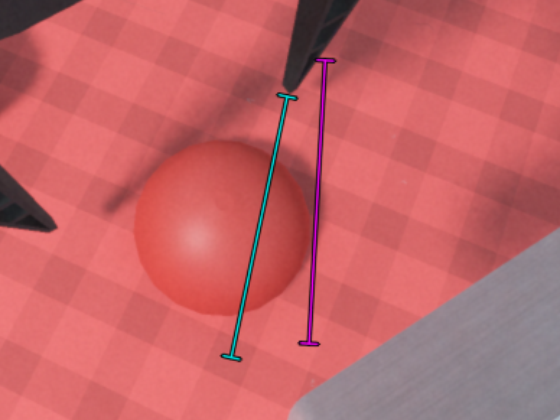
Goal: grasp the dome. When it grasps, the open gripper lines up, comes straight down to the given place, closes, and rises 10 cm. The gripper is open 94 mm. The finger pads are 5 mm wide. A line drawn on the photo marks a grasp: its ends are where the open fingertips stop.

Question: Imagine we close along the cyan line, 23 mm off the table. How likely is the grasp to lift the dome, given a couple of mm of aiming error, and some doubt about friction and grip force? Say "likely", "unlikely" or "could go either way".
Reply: unlikely
